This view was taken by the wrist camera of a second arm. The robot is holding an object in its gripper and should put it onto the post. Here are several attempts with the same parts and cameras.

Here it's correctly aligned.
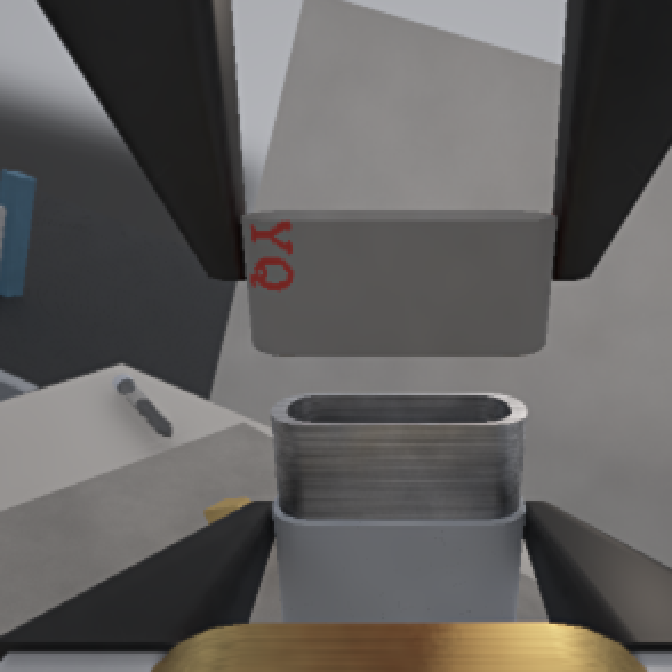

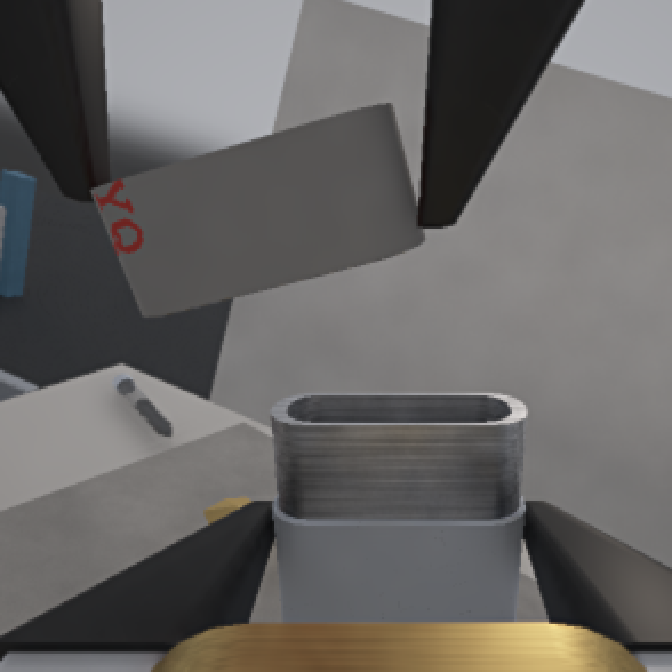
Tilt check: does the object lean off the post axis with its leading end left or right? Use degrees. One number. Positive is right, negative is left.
15
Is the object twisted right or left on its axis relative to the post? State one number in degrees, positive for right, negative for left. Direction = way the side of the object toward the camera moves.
-5
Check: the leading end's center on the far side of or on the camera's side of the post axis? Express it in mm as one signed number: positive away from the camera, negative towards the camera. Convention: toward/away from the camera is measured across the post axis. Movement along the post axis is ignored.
4.0
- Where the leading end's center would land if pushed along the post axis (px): [291, 404]

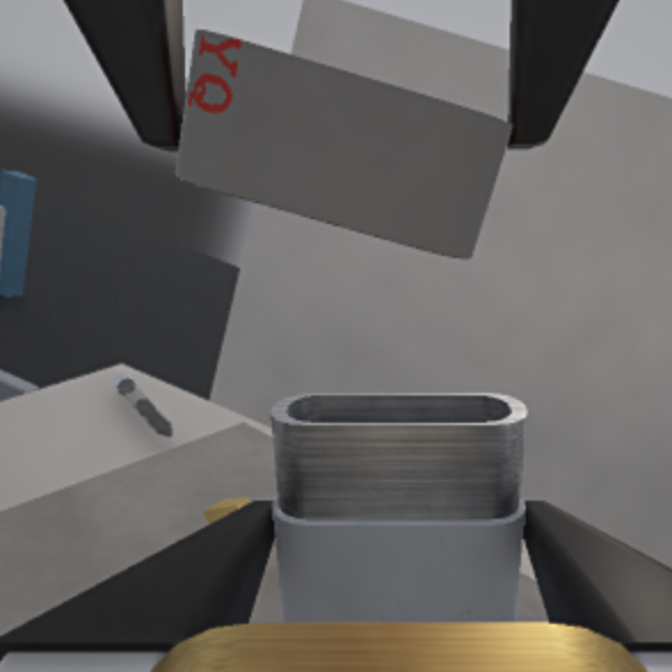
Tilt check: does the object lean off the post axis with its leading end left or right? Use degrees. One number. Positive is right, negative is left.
-15
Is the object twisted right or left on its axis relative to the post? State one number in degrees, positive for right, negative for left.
-2
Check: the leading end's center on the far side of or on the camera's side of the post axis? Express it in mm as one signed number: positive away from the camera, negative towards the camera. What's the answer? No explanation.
4.7
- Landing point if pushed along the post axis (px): [335, 400]

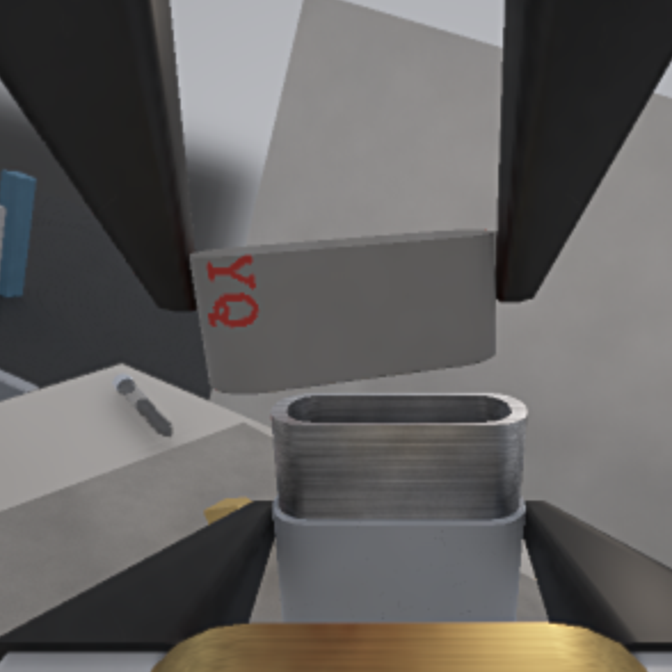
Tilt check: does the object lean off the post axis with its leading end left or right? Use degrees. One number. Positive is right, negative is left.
3
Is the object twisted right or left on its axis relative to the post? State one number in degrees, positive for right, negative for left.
15
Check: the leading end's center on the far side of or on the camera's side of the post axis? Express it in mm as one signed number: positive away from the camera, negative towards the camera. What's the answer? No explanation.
-0.2
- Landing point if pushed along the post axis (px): [359, 408]

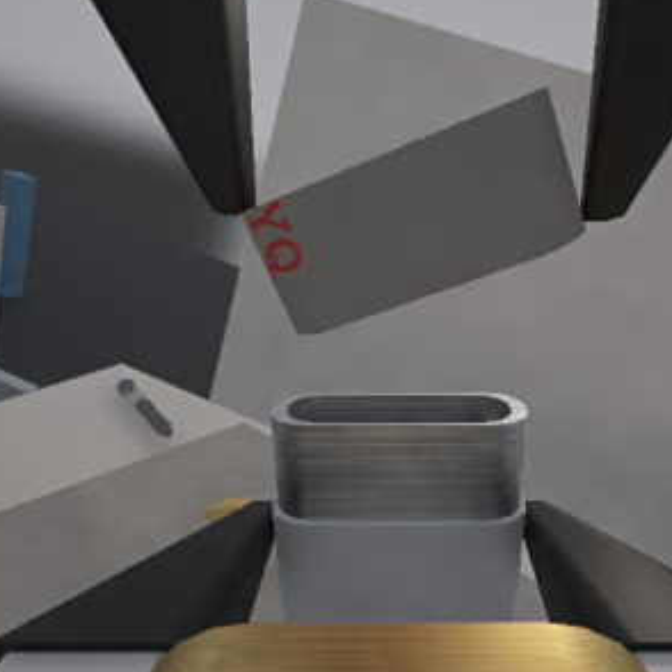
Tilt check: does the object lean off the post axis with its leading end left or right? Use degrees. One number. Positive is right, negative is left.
21
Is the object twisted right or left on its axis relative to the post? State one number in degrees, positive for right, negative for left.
-7
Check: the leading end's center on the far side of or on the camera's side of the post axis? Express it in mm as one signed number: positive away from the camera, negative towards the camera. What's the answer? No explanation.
-1.2
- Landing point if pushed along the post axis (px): [431, 410]

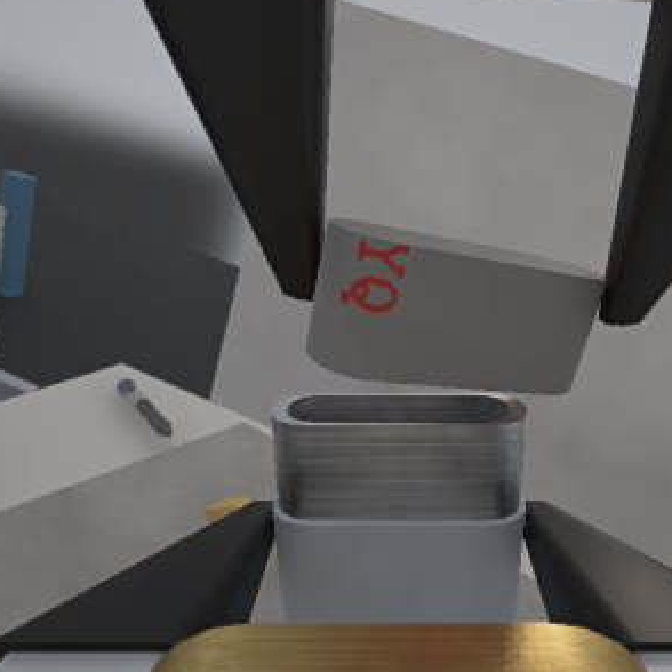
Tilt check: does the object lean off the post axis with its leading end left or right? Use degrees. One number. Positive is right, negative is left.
-13
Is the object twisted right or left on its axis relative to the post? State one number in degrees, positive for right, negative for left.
21
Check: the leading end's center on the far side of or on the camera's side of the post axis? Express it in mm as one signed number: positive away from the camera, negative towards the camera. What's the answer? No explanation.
0.4
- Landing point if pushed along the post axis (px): [443, 407]

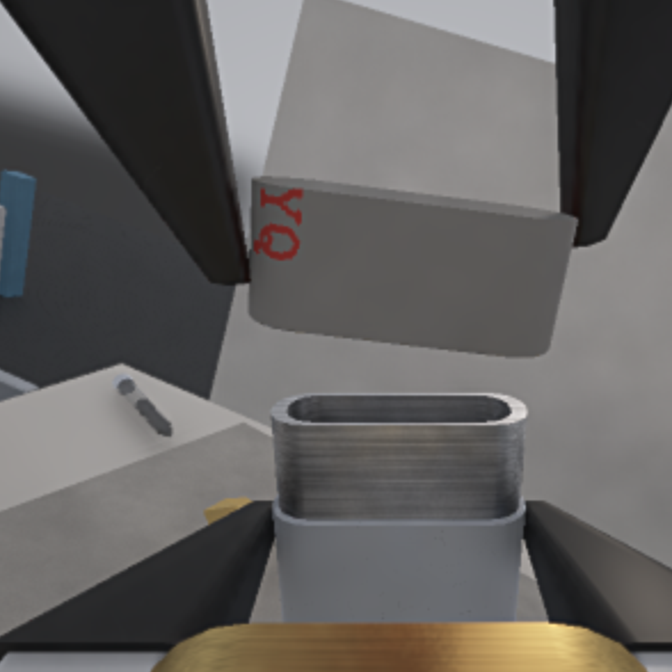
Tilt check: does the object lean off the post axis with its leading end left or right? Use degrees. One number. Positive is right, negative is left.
-7
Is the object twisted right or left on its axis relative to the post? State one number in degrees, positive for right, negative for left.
-1
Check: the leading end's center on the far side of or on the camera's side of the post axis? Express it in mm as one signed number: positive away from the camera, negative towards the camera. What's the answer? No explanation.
-2.8
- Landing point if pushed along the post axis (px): [399, 413]

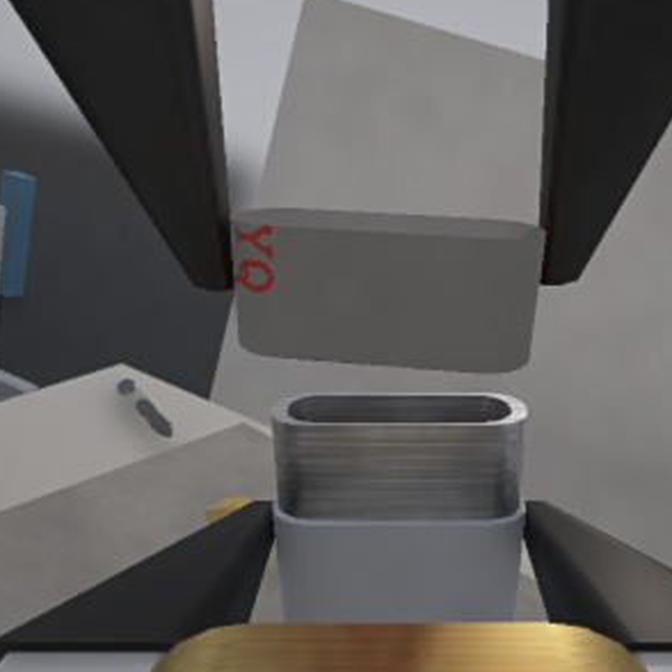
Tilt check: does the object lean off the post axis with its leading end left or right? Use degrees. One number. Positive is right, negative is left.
-2
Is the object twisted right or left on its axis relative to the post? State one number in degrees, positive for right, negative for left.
-7
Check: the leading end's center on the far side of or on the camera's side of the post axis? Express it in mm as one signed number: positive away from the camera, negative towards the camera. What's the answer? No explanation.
-0.2
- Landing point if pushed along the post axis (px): [383, 408]
